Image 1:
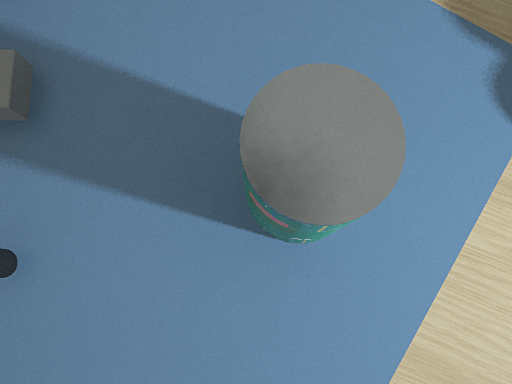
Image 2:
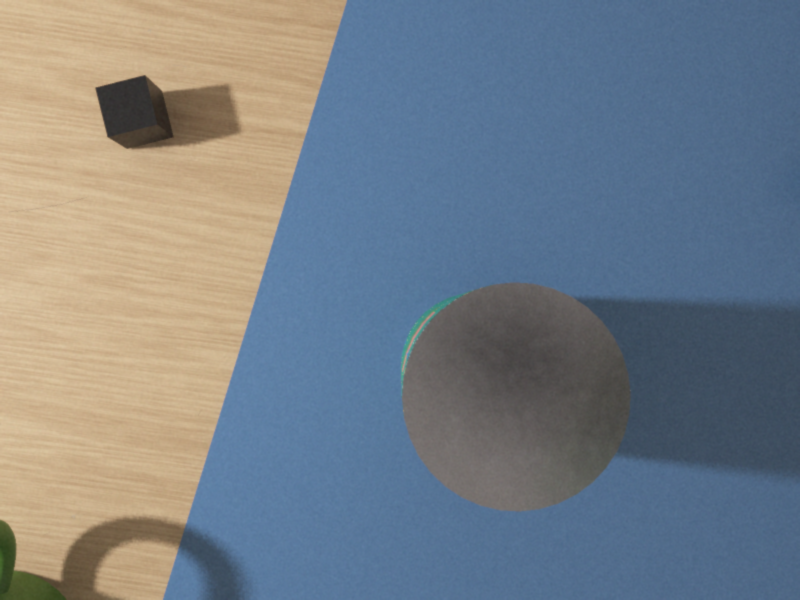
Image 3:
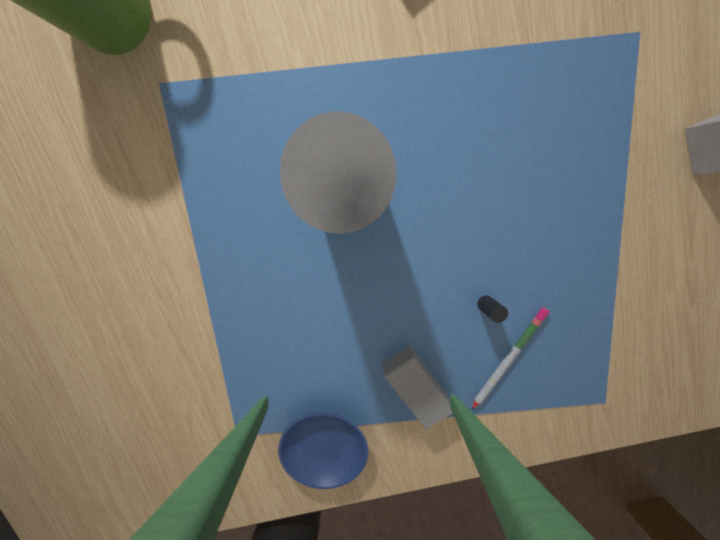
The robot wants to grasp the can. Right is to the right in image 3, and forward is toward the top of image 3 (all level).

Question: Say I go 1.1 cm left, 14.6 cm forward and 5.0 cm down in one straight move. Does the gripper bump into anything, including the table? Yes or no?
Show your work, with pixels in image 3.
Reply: Path of the gripper's tip: (359, 400) to (335, 73)
Height above the table: 18.4 cm to 13.5 cm
Nothing is in the way.
Answer: No
